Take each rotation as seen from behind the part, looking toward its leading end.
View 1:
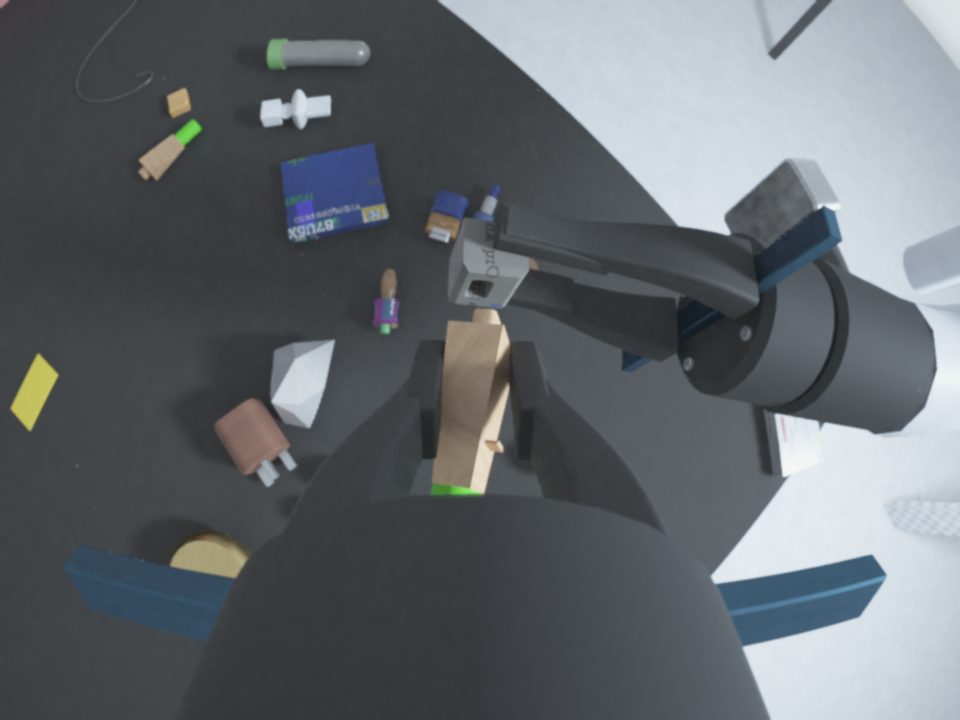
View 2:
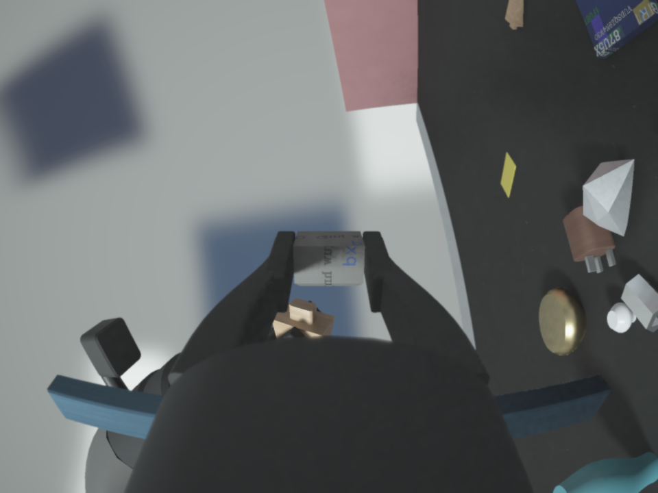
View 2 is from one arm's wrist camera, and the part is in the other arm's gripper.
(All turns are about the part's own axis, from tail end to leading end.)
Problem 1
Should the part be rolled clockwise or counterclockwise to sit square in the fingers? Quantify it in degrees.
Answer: 11° clockwise
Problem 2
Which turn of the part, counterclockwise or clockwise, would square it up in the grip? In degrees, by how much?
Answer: 11° clockwise
